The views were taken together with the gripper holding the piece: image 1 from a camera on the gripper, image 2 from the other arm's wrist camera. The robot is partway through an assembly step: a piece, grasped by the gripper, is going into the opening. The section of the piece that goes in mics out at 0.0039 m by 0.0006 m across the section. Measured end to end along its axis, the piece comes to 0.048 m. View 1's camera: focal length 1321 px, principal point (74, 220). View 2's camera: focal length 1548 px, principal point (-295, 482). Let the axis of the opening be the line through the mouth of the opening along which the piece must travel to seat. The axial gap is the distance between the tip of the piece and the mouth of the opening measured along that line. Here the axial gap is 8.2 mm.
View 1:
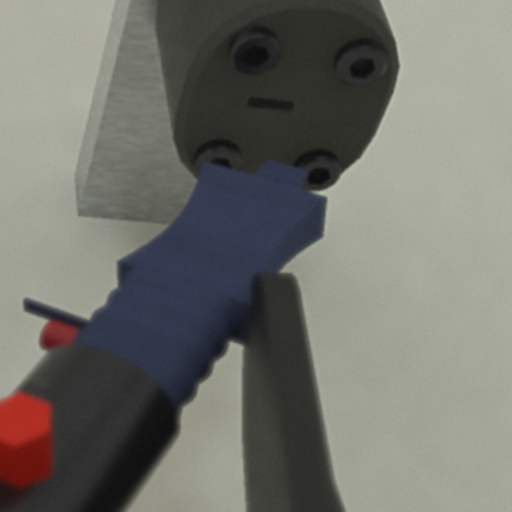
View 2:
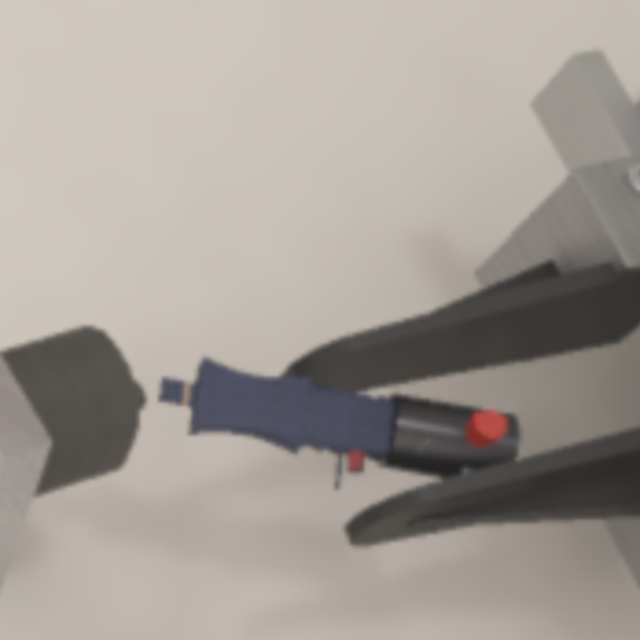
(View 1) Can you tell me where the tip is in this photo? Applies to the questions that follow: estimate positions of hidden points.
(286, 167)
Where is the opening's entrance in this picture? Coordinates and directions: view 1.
(271, 105)
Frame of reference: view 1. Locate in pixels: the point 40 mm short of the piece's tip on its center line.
(43, 482)
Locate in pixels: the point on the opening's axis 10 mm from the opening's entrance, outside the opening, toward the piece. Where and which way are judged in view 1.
(290, 181)
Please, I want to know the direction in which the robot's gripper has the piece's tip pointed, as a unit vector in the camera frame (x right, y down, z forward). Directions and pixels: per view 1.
[0.50, -0.53, 0.69]
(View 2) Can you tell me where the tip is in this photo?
(160, 389)
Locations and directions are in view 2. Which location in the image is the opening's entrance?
(109, 405)
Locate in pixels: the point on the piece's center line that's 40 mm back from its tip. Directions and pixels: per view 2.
(449, 441)
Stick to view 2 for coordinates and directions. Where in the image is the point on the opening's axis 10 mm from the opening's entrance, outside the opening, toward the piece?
(171, 385)
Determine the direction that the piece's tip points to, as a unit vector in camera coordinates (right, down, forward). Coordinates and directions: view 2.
[-0.97, -0.19, 0.13]
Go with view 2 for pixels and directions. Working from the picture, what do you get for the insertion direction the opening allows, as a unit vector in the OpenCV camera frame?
[-0.94, 0.29, -0.19]
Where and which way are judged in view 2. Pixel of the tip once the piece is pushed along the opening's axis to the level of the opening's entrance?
(108, 404)
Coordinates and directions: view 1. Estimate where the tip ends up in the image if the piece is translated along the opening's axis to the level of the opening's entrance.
(271, 105)
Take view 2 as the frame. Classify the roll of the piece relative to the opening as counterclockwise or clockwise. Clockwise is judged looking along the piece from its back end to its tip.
Counterclockwise
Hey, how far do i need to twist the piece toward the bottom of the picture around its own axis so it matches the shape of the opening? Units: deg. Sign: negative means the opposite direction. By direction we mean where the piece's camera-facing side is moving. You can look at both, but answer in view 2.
-13
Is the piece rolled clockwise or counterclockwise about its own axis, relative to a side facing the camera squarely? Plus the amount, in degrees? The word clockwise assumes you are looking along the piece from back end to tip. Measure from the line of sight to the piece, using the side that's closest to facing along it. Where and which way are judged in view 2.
Unclear from this view: probably between 62° clockwise and 0°. I'd look again from closer, or from another side.
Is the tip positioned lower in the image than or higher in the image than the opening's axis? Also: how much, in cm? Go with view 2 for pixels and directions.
0.00 cm
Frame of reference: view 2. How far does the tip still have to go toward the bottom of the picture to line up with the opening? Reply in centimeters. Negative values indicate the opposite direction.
0.00
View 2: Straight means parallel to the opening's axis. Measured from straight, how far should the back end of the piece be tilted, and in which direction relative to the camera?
18°, away from the camera
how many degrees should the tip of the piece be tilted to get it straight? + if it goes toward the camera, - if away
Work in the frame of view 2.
+18°
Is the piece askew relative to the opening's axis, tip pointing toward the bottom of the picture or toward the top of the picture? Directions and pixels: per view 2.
Up
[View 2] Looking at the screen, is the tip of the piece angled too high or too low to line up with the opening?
Too high
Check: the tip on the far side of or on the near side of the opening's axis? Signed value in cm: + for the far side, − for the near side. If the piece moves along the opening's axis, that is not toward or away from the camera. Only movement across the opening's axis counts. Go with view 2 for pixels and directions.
0.00
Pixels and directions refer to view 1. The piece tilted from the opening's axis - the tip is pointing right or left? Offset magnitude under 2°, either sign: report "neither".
Right
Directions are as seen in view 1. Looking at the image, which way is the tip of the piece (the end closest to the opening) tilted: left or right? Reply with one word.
right
